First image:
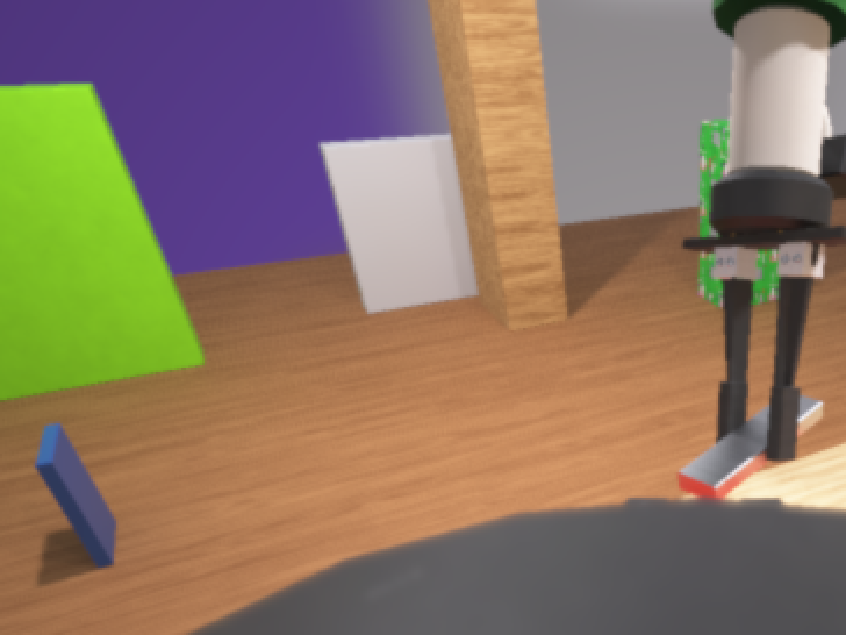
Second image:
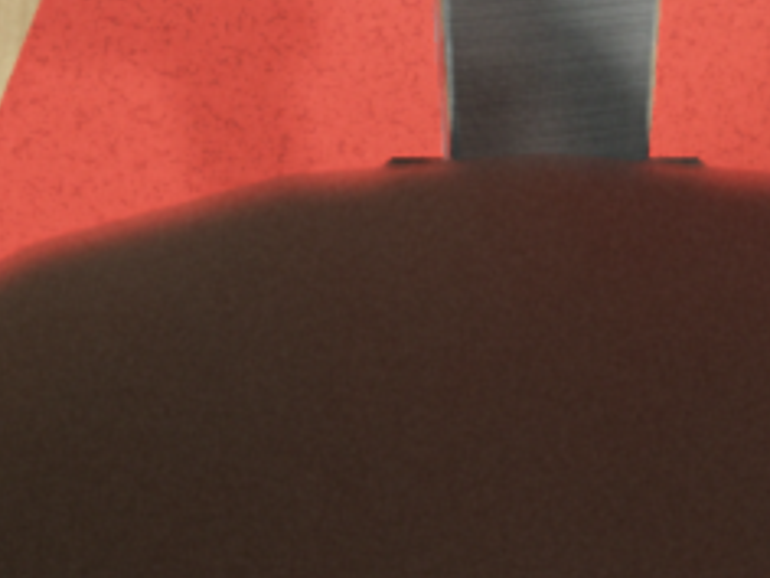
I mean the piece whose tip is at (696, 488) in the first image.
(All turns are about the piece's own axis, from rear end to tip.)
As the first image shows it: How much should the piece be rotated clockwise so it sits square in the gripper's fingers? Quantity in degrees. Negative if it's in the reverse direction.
-13

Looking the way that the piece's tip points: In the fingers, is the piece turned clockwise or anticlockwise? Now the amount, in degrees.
anticlockwise, 13 degrees

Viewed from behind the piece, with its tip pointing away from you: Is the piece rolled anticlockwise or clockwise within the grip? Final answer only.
anticlockwise

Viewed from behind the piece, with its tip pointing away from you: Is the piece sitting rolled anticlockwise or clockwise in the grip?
anticlockwise
